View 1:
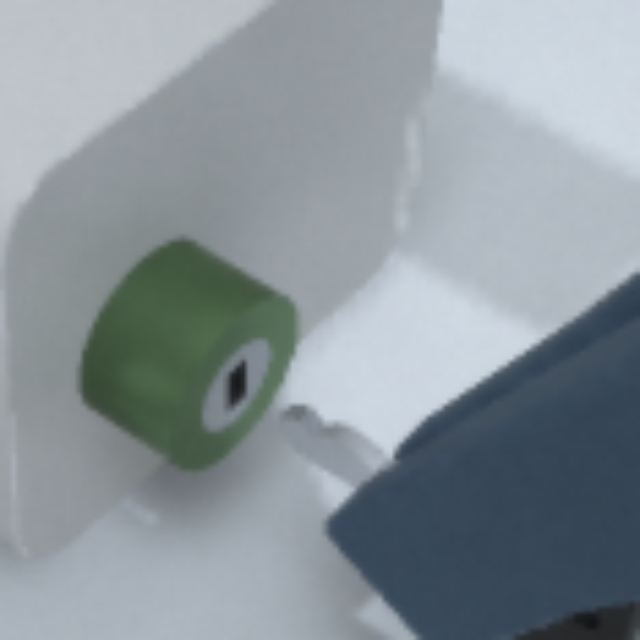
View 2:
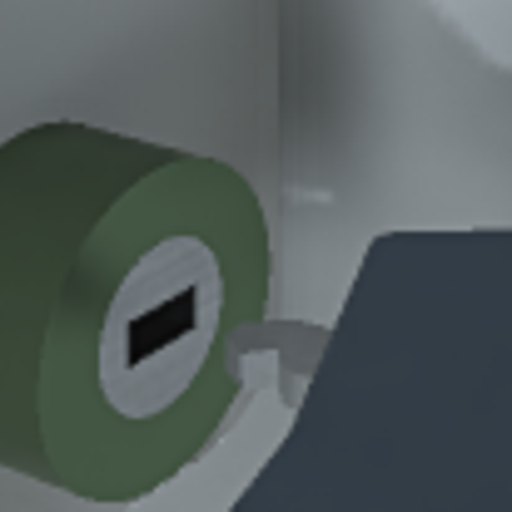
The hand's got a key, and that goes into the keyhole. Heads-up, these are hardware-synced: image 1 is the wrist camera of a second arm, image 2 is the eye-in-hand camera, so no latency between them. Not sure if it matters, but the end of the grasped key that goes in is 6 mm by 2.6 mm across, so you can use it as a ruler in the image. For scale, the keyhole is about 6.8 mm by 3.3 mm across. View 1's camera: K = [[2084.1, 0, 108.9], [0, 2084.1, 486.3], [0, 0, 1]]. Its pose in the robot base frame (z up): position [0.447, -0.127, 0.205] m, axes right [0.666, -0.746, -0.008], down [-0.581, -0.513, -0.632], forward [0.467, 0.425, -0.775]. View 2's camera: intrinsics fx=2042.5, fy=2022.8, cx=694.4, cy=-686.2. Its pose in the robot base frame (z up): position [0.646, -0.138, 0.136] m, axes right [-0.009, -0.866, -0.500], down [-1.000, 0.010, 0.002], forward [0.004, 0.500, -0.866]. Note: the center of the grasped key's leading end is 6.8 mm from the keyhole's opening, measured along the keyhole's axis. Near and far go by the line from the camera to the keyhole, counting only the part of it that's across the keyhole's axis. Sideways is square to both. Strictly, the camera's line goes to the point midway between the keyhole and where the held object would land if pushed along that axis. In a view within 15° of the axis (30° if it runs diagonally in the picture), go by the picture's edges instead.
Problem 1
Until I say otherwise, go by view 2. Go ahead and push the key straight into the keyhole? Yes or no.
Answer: Yes. It's lined up and straight, so push it straight in.
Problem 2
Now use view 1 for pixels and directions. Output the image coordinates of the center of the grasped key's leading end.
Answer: [283, 415]
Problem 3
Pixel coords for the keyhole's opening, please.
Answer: [236, 385]
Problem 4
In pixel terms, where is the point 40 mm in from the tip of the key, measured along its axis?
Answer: [588, 601]
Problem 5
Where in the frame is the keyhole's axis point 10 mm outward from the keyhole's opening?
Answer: [305, 429]
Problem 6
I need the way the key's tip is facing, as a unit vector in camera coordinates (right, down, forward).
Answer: [-0.76, -0.50, 0.41]
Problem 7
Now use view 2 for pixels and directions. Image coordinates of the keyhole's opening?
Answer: [161, 325]
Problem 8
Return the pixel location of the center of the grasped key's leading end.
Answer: [235, 346]
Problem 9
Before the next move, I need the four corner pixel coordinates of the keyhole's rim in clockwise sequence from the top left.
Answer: [126, 322], [195, 283], [195, 328], [127, 369]
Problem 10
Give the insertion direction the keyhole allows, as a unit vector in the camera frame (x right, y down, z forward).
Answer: [-0.87, 0.01, 0.50]
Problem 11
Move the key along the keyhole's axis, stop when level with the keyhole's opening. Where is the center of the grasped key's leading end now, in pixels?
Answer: [163, 323]
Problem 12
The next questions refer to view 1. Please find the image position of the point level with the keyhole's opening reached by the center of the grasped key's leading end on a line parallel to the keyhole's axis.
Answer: [236, 385]
